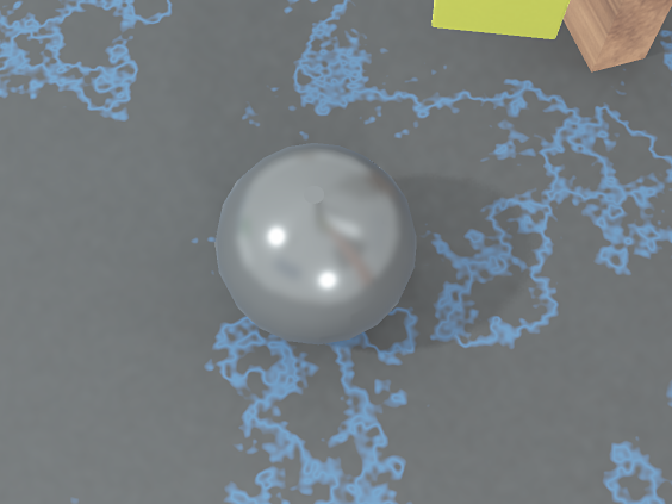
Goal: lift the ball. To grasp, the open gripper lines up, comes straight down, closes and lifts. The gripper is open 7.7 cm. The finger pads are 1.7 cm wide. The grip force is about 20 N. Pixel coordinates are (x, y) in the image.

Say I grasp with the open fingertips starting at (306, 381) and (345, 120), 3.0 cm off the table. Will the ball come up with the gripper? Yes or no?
Yes
